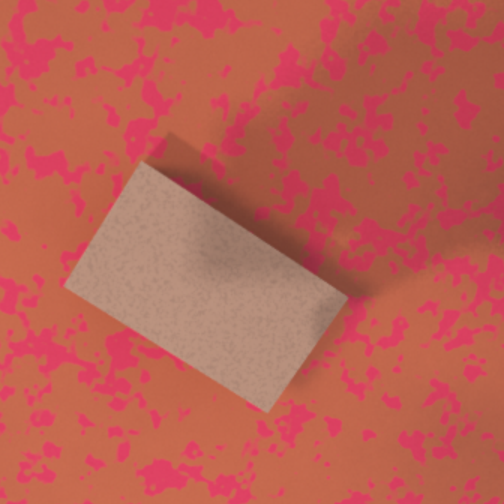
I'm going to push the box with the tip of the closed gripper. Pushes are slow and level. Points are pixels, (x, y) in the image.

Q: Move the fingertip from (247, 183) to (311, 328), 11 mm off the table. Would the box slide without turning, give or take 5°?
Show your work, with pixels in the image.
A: In the image, it goes mostly down.
The center of mass is at (201, 283).
The push's line passes right of the center of mass.
Pushing down, right of the center of mass, turns it clockwise.
Answer: No
